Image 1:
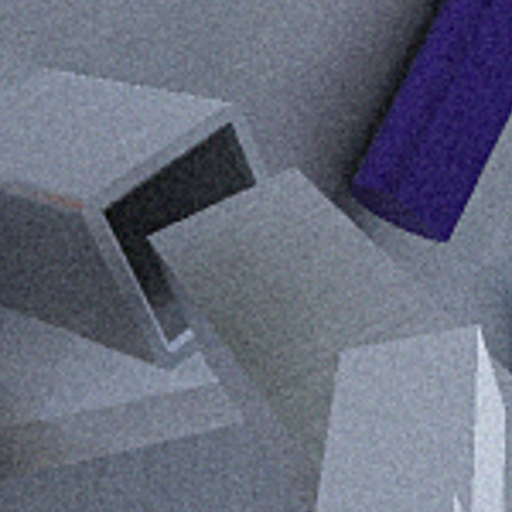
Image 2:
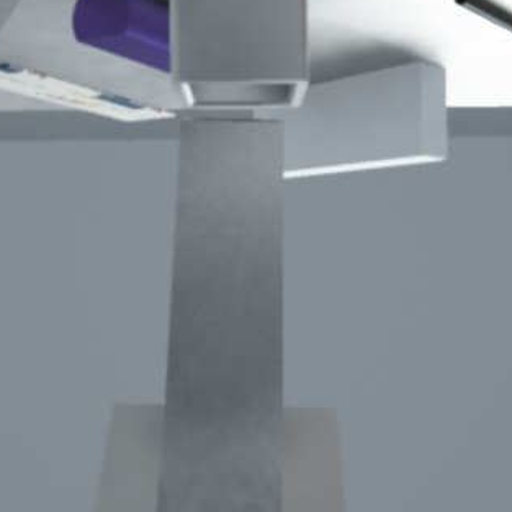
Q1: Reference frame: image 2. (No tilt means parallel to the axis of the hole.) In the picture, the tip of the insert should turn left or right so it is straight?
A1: left
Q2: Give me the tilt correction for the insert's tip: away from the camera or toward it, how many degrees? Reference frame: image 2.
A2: Toward the camera, 21°
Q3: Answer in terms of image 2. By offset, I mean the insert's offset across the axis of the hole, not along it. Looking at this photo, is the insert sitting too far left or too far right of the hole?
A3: It's sitting too far left.
